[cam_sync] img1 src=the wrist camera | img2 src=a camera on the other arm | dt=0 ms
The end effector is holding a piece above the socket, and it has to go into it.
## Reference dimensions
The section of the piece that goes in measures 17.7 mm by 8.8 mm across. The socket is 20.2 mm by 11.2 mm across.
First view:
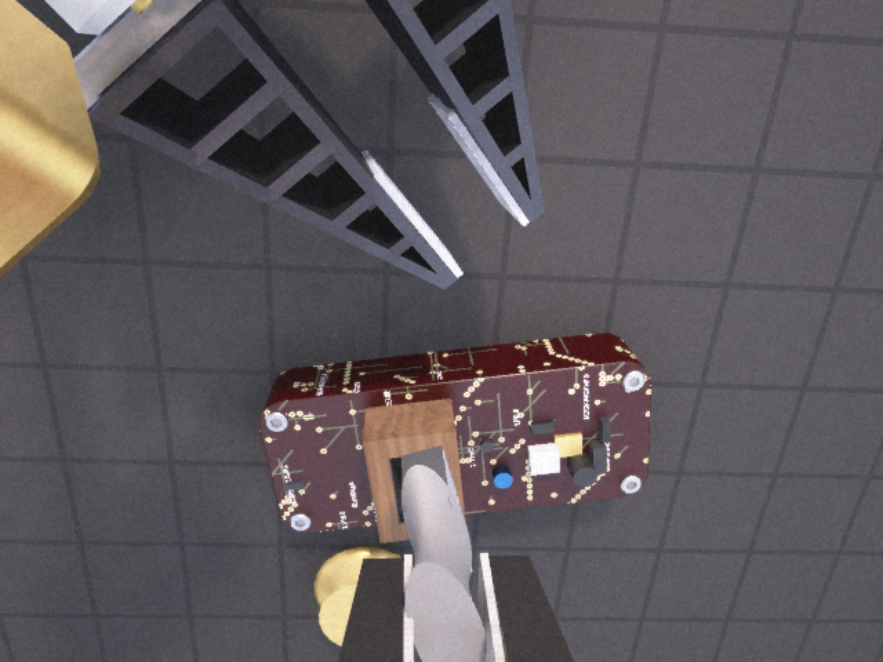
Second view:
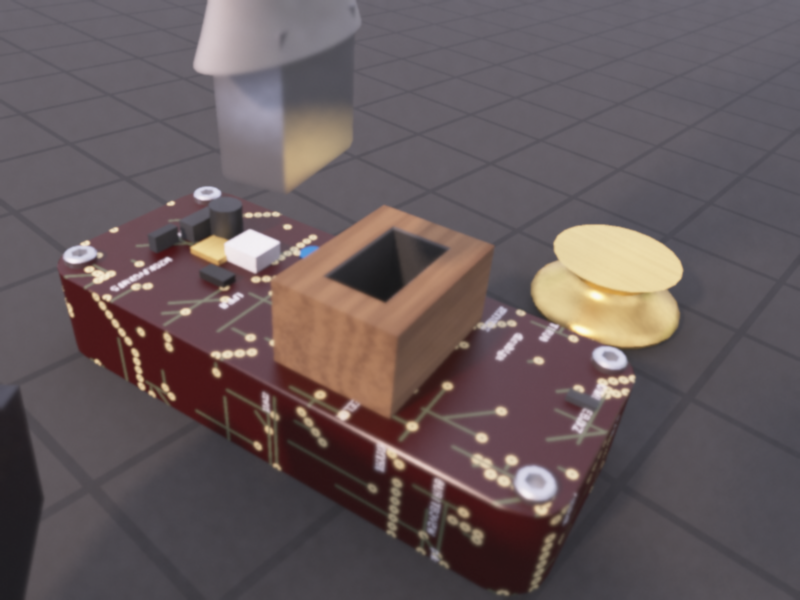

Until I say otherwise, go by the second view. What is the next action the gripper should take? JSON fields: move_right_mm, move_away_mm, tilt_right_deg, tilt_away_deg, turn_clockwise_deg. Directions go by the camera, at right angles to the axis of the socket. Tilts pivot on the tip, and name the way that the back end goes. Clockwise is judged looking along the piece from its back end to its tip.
{"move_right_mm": 14.8, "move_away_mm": 12.7, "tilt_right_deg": 1, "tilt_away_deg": -1, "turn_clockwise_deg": 9}
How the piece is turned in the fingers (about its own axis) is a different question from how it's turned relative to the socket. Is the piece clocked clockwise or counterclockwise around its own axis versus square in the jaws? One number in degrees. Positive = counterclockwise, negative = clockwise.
15
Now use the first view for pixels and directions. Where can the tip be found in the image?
(432, 482)
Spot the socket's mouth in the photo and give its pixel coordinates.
(416, 489)
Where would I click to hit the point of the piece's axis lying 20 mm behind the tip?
(439, 548)
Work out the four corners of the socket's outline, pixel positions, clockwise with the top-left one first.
(390, 459), (434, 454), (442, 517), (400, 522)
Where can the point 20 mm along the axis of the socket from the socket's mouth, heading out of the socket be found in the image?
(418, 544)
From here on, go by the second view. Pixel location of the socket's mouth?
(389, 261)
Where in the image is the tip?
(291, 162)
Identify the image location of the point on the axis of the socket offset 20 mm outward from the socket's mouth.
(398, 148)
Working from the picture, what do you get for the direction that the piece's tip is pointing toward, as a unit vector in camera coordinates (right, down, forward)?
[-0.06, 0.82, 0.57]
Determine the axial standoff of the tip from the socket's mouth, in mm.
22.6
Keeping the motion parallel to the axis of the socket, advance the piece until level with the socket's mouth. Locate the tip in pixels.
(293, 303)
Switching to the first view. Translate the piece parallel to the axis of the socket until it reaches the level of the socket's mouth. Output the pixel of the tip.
(427, 425)
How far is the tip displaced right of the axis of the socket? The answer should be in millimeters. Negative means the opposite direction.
3.7
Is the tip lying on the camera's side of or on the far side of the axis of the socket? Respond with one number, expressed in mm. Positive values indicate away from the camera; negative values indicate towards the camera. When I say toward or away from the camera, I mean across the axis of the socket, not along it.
-19.1
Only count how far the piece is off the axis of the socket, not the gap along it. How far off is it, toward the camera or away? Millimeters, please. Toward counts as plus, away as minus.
+19.1 mm
